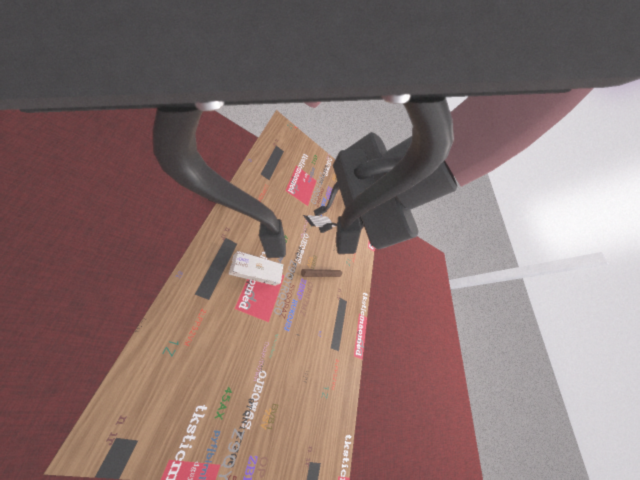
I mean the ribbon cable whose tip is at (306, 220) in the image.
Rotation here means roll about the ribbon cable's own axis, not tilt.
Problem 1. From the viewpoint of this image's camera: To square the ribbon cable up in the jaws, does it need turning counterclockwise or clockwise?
Clockwise
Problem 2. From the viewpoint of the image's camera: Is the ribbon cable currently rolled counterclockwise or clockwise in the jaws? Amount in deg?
Counterclockwise, 23°
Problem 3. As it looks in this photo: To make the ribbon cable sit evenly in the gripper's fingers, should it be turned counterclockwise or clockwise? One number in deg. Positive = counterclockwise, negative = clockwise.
-23
